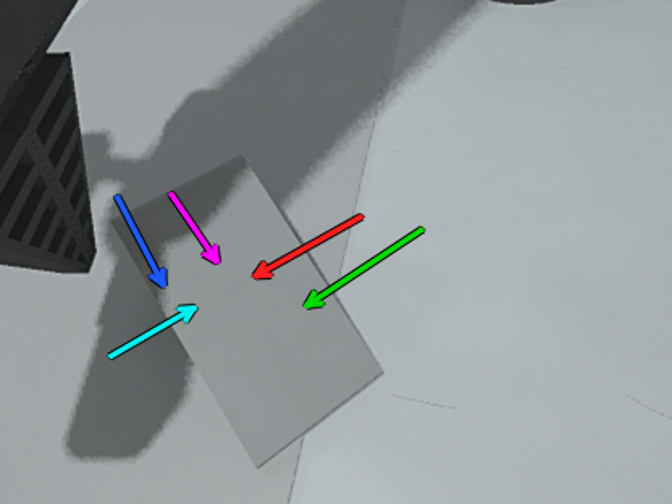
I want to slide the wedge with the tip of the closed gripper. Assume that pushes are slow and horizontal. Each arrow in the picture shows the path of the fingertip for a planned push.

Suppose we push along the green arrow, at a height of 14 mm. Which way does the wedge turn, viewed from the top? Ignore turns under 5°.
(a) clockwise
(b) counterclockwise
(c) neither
a

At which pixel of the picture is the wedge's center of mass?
(235, 283)

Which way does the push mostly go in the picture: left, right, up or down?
left

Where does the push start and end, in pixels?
From (421, 229) to (307, 305)
